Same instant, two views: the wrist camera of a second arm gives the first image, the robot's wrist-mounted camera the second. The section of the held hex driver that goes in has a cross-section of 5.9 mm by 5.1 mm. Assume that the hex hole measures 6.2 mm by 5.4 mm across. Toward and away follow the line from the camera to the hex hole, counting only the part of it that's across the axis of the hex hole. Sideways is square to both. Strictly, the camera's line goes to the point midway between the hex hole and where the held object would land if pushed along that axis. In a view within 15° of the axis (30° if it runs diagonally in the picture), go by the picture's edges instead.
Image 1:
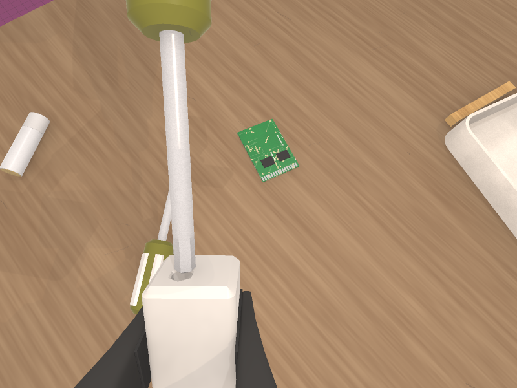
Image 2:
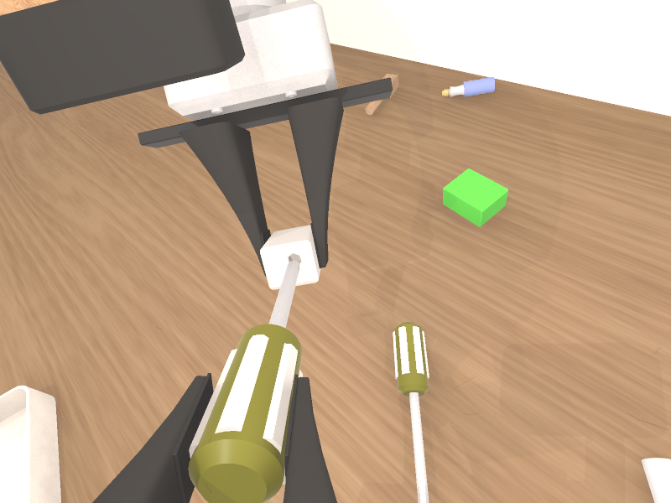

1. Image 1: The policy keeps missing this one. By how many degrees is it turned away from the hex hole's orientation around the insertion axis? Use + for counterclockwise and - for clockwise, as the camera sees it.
-11°

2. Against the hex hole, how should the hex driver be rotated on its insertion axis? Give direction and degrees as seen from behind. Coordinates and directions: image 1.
Anticlockwise 11°

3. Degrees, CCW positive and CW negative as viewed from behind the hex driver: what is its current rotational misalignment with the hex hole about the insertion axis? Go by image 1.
-11°

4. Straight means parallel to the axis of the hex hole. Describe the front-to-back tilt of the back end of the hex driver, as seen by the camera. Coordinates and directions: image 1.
Leaning away from the camera

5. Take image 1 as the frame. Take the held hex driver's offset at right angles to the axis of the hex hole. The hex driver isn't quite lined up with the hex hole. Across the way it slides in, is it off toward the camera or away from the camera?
away

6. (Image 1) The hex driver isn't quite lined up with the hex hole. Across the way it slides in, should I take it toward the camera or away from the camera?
toward

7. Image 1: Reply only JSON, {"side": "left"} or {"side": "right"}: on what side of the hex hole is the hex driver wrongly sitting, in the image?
{"side": "right"}
